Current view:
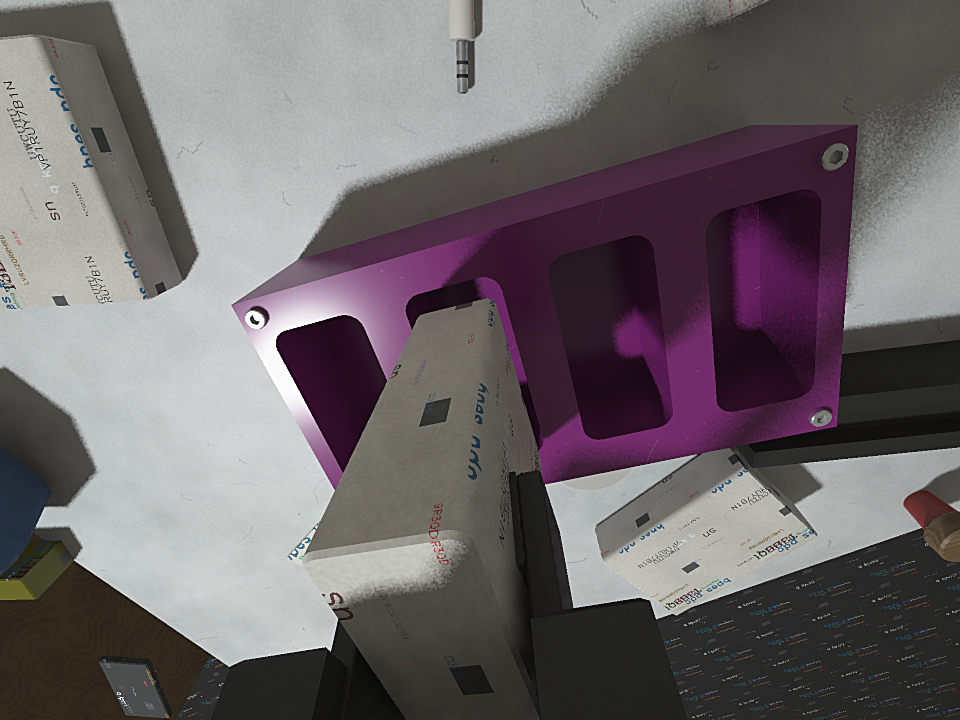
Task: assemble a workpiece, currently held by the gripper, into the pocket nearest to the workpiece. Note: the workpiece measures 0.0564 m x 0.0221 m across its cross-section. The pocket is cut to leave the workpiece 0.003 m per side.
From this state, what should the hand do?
Swing the workpiece's back end 2 degrees right, pivoting on its leading end. Then slide it straight in.
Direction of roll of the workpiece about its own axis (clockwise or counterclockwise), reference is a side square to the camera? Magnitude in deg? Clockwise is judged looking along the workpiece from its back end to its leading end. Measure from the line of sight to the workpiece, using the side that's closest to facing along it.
counterclockwise, 21 degrees
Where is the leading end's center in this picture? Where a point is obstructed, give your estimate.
(483, 394)
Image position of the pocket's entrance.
(479, 381)
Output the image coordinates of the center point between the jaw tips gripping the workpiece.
(464, 515)
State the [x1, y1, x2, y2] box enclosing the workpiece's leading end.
[417, 298, 539, 471]
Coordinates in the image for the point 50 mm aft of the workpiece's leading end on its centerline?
(467, 531)
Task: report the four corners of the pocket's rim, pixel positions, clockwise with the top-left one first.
(400, 298), (496, 272), (546, 451), (465, 468)
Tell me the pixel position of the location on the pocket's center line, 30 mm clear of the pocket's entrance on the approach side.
(475, 441)
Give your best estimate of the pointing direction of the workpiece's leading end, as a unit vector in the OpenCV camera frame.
[0.07, -0.47, 0.88]
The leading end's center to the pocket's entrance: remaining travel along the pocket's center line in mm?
7.1 mm
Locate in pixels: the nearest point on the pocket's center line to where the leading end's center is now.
(478, 393)
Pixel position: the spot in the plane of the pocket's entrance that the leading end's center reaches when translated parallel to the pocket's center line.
(483, 381)
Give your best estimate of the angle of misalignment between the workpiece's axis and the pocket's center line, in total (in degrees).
2 degrees
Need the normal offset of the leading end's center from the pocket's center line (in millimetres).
1.3 mm
